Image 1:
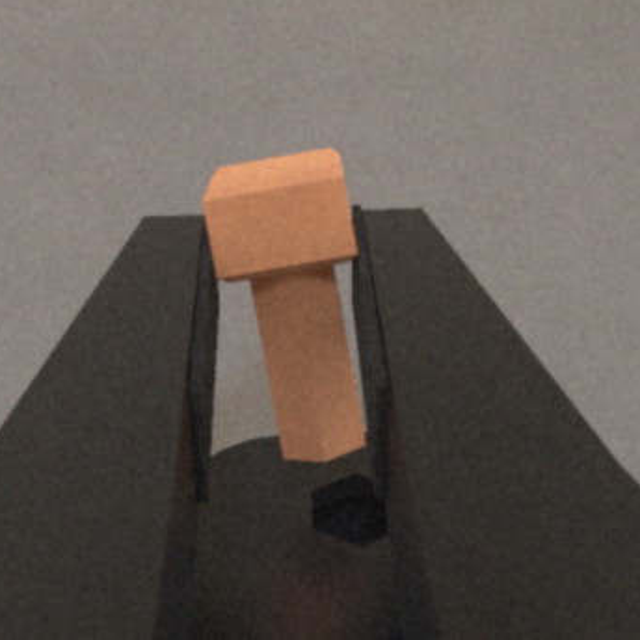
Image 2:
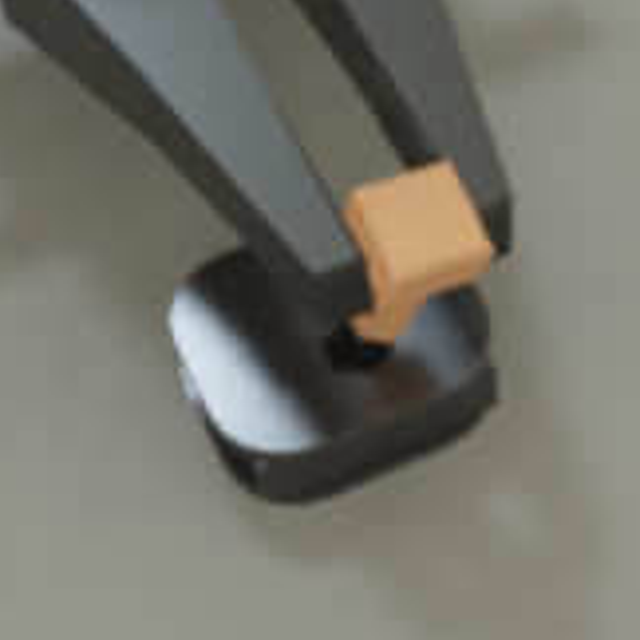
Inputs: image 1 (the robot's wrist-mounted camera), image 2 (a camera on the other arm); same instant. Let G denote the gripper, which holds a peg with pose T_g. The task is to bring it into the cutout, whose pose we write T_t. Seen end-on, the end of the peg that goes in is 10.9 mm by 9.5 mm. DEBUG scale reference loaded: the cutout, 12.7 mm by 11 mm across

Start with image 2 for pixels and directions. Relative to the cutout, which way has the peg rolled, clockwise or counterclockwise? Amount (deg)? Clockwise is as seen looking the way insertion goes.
0.0°

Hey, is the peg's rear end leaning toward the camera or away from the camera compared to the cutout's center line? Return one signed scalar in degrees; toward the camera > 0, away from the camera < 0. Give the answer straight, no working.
+13.3

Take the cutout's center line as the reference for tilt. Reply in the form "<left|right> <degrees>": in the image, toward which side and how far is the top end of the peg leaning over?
right 13.5

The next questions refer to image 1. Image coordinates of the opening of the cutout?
(358, 508)

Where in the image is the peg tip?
(324, 442)

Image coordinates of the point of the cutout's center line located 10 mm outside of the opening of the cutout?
(358, 440)

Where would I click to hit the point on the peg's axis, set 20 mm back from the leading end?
(293, 277)

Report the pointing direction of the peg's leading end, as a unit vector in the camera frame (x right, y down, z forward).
[0.18, 0.97, 0.14]

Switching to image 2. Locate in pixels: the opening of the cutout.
(358, 345)

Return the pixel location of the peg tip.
(379, 312)

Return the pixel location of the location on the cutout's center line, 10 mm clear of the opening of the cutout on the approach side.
(352, 308)

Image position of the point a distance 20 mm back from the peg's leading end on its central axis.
(406, 257)

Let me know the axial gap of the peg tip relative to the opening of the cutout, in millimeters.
8.6

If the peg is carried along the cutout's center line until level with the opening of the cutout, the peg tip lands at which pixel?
(383, 343)

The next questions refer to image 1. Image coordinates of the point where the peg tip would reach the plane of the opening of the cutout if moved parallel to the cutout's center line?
(325, 500)

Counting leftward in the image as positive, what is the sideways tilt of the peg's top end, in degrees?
9.5°

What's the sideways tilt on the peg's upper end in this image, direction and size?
Left, 9.5°
